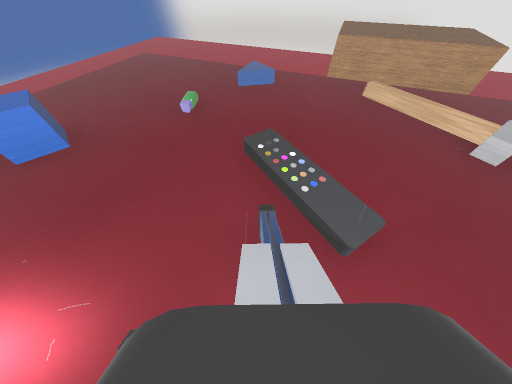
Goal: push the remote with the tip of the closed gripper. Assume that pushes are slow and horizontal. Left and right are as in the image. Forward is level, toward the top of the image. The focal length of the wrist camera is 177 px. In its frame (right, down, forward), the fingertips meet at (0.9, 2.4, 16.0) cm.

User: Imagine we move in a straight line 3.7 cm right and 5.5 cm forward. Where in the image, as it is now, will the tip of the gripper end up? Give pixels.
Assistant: (298, 174)

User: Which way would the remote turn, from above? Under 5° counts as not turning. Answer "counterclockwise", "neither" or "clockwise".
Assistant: neither
